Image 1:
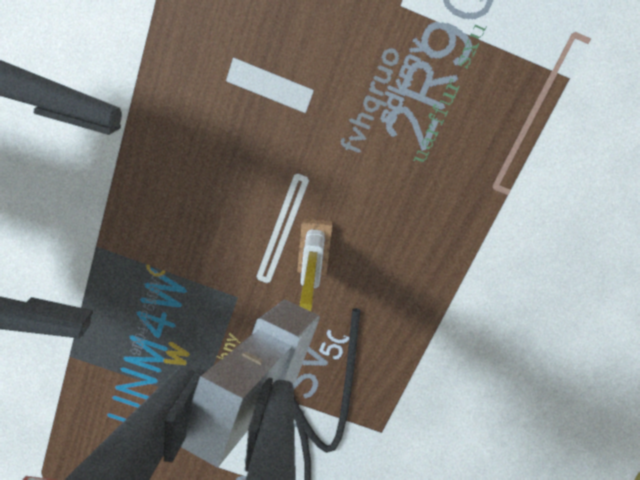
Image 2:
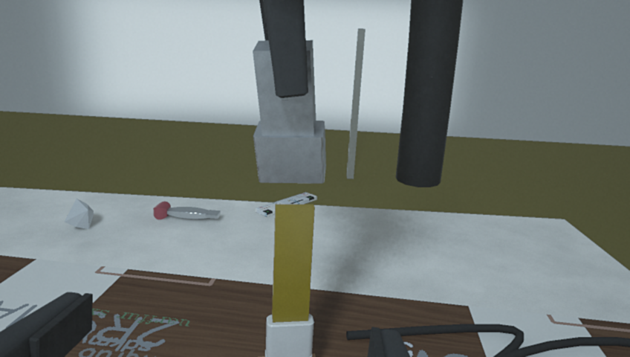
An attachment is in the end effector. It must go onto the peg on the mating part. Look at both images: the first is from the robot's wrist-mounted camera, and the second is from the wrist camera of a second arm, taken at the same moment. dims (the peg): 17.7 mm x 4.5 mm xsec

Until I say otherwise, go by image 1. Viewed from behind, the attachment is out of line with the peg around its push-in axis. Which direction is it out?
Clockwise
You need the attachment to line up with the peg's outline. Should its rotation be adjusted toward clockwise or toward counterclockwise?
It should be adjusted toward counterclockwise.
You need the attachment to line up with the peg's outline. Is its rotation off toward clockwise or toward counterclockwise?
It's off toward clockwise.
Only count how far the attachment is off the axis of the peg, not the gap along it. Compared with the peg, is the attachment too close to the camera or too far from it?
Too close
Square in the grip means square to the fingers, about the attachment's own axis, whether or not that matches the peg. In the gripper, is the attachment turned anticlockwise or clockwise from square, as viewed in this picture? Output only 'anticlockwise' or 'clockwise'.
clockwise
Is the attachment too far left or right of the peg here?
left
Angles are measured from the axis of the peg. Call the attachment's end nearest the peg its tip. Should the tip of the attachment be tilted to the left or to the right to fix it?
The tip should be tilted to the left.
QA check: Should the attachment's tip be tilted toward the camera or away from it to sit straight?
The tip should be tilted 7° toward the camera.
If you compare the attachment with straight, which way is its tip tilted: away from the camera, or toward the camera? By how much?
Away from the camera, 7 degrees
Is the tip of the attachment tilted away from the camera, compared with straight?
Yes
